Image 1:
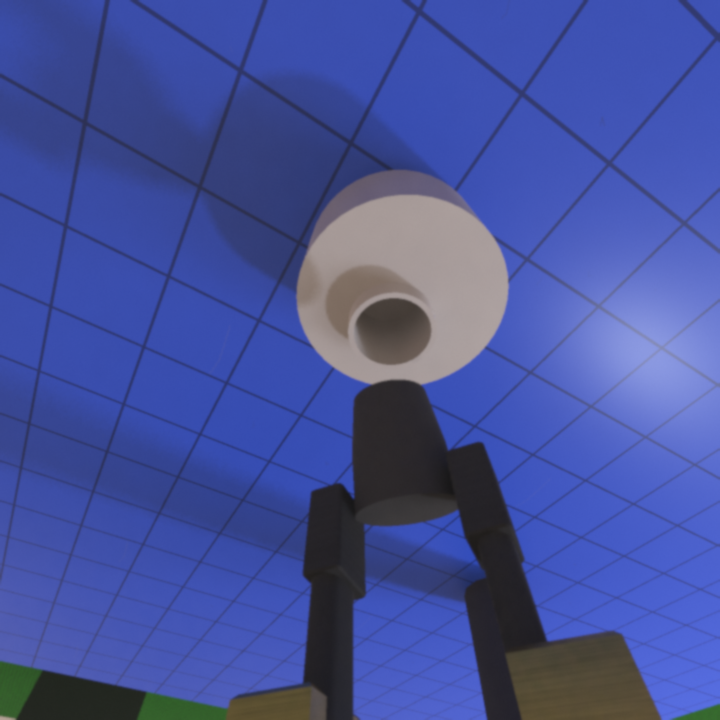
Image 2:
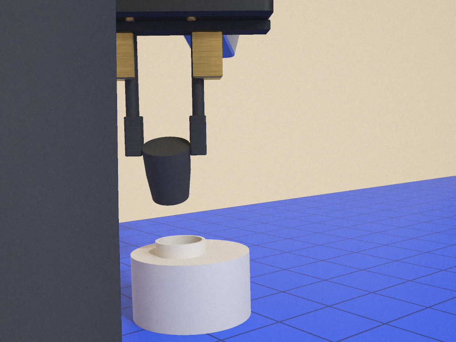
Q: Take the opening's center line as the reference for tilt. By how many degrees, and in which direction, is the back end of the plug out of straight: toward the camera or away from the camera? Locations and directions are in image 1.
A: 21°, away from the camera

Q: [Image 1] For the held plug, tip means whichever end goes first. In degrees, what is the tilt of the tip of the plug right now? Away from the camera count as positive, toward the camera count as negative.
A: -21°

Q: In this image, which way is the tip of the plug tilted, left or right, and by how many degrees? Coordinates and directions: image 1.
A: Left, 5 degrees

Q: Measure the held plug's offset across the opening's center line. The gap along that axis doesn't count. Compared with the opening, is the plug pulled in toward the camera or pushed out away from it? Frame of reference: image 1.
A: Pushed out

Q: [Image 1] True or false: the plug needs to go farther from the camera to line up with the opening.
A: False

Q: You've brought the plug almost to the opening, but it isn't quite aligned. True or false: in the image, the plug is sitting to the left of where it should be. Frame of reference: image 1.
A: True

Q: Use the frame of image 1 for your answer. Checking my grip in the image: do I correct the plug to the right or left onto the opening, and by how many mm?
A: Right, 2.8 mm
